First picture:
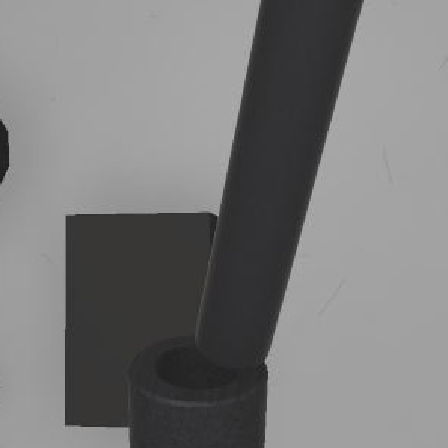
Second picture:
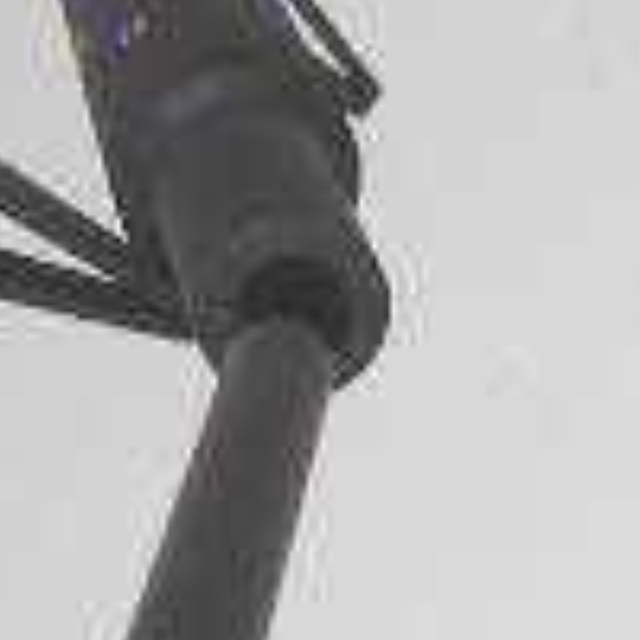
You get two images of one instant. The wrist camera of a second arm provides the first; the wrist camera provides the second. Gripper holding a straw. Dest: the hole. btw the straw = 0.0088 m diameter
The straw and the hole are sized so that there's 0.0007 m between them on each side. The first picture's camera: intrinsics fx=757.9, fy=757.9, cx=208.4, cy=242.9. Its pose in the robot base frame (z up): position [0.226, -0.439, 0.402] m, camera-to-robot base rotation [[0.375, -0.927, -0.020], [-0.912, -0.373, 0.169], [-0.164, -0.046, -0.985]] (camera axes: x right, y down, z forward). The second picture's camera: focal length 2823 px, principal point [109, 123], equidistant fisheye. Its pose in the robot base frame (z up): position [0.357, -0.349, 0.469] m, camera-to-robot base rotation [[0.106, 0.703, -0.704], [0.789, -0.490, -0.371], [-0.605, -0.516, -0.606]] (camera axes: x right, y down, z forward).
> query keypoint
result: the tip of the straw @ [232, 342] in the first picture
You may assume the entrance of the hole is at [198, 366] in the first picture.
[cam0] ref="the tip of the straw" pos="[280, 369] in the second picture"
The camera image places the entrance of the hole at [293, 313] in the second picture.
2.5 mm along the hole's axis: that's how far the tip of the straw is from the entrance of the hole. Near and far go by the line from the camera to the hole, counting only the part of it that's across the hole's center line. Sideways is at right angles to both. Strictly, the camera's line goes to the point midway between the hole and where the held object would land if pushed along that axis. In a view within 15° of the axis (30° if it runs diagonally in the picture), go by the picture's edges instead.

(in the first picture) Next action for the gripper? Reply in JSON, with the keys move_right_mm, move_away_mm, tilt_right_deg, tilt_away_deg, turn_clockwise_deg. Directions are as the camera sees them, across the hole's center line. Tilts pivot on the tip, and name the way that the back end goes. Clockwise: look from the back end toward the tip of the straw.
{"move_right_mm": -3.8, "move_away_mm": -1.2, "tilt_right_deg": -9, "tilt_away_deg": 12, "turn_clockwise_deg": 0}
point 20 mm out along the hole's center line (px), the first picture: [199, 198]
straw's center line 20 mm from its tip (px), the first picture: [267, 190]
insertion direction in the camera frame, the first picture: [-0.01, 0.94, 0.34]
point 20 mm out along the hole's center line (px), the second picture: [332, 408]
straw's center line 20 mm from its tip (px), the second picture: [249, 470]
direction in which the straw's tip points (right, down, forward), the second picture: [0.17, -0.29, 0.94]
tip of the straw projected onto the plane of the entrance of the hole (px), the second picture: [275, 358]
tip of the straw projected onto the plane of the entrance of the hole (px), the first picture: [231, 361]
